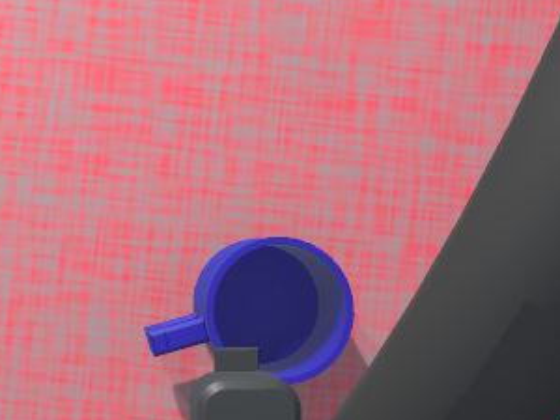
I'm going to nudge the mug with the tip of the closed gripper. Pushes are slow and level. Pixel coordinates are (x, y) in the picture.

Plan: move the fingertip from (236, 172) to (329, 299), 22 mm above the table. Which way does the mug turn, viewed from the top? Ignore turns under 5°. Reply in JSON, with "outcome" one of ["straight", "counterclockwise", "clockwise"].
{"outcome": "clockwise"}

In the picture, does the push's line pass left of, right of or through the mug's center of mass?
Right of it

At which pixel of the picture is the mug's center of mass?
(255, 310)
